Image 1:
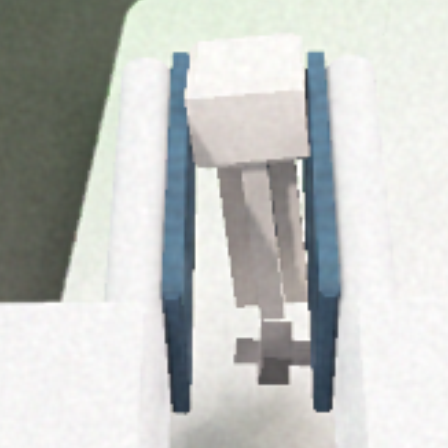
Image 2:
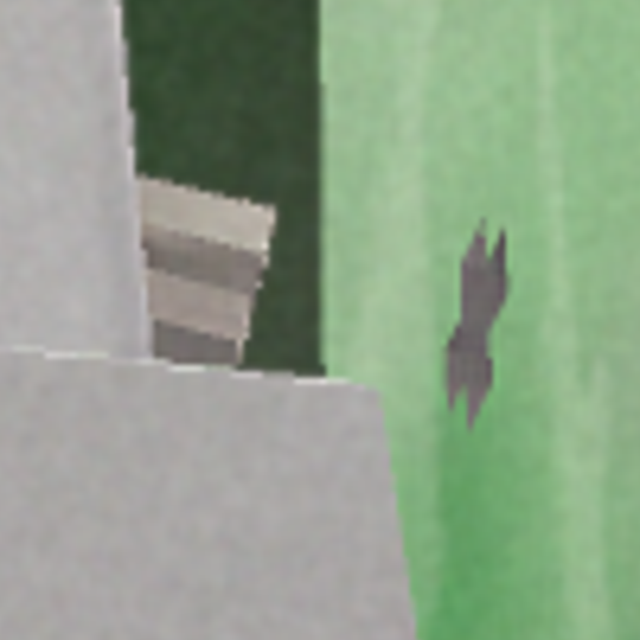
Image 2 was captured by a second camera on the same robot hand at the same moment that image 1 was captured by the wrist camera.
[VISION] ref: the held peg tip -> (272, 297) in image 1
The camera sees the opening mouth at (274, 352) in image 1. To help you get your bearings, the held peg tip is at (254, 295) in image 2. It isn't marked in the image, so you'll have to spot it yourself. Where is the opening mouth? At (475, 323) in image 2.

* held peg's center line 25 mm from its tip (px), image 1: (247, 93)
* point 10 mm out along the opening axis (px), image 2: (246, 289)
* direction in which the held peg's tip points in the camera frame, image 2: [0.96, 0.25, -0.14]
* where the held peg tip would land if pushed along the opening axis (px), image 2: (475, 328)
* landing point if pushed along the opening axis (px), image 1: (274, 354)
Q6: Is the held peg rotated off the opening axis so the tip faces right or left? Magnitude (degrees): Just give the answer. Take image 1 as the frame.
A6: right, 4°
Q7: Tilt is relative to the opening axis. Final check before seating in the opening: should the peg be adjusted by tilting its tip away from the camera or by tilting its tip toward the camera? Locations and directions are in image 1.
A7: It should be adjusted by tilting its tip 12° away from the camera.
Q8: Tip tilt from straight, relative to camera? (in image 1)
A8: 12° toward the camera.
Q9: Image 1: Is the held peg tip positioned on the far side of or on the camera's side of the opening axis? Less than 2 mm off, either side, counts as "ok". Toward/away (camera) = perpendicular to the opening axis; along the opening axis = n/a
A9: ok
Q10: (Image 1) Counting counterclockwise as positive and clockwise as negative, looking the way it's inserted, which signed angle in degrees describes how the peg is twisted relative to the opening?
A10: 4°
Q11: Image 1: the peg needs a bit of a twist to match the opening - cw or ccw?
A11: cw
